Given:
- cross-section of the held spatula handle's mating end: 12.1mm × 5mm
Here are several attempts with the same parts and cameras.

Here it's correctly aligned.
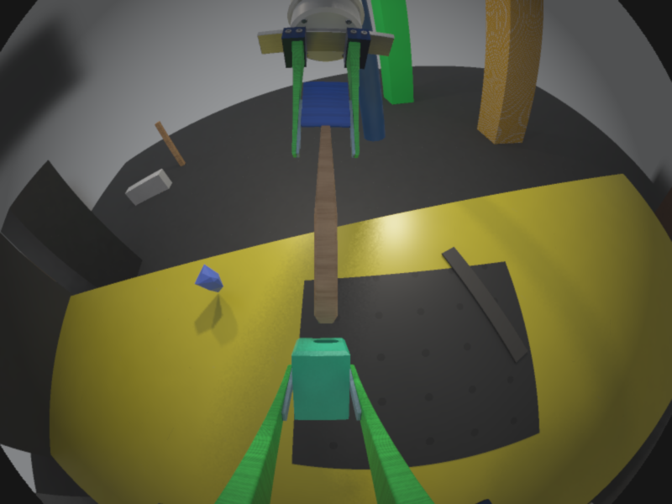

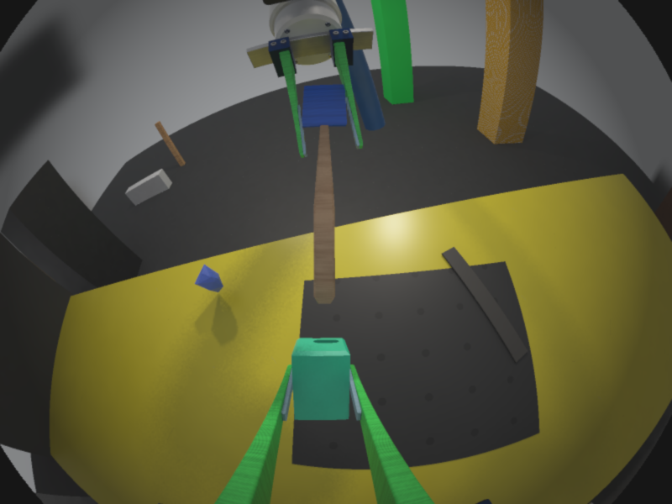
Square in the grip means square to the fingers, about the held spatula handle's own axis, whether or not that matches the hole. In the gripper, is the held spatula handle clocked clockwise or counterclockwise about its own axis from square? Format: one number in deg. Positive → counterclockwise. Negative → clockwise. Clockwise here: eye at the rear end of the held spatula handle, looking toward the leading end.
+2
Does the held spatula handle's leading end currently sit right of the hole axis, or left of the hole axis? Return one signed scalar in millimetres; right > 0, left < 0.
-0.9
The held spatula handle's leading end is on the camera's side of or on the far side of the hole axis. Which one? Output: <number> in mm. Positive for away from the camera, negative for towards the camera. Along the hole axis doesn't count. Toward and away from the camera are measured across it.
+11.9
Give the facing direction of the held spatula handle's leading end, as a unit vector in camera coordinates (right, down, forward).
[0.00, 0.99, -0.11]
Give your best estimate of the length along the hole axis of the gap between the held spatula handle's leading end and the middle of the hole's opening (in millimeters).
18.9 mm

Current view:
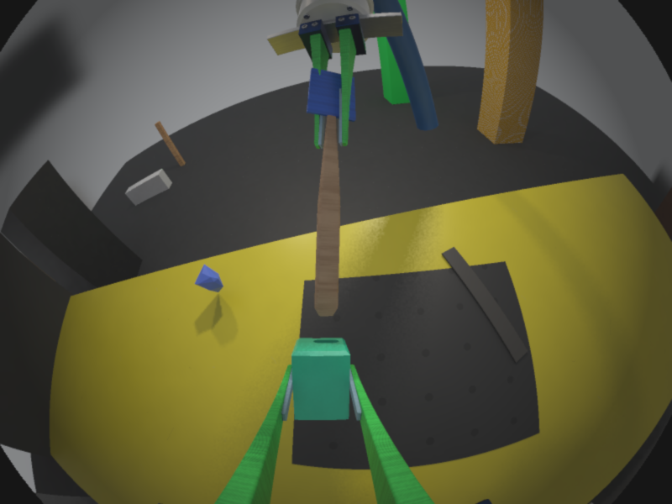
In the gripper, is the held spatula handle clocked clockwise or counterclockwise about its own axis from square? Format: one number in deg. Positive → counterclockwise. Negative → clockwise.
+32
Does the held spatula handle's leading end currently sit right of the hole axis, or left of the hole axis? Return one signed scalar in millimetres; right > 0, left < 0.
0.0
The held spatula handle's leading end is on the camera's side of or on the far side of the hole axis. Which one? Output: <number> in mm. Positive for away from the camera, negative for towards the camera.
-1.8
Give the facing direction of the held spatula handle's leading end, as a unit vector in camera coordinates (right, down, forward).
[-0.03, 1.00, -0.08]
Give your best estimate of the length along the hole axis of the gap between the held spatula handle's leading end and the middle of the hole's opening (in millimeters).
14.3 mm

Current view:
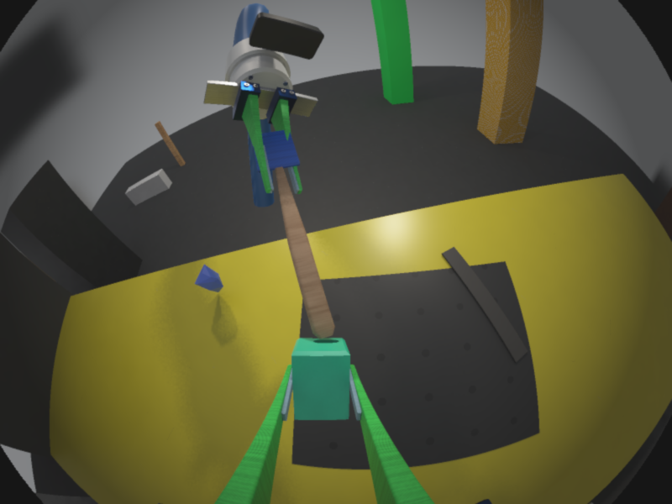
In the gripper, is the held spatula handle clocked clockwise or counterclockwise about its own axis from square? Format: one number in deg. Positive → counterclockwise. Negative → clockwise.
-20
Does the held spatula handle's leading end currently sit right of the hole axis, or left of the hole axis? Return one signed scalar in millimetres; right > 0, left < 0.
0.0
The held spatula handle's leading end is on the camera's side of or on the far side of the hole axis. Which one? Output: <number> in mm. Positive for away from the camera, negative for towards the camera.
-0.4
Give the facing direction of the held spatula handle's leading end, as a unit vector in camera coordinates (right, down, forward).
[0.29, 0.90, -0.33]
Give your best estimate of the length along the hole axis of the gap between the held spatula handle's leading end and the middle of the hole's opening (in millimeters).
2.4 mm

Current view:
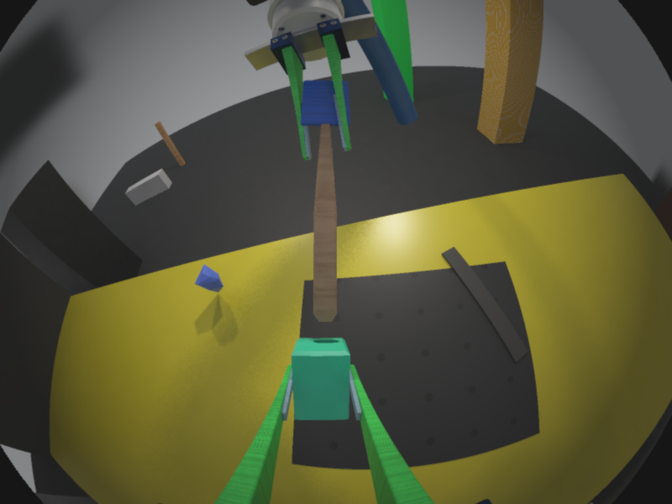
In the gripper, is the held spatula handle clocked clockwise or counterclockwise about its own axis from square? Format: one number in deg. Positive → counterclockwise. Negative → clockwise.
+17
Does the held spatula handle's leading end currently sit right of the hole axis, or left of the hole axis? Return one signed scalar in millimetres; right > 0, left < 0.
-0.4
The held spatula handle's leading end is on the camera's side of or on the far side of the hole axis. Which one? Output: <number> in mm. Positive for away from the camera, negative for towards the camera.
0.0
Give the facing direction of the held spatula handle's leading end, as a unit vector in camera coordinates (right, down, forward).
[0.00, 0.99, -0.10]
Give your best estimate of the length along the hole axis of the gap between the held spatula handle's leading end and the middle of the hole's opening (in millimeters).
11.0 mm
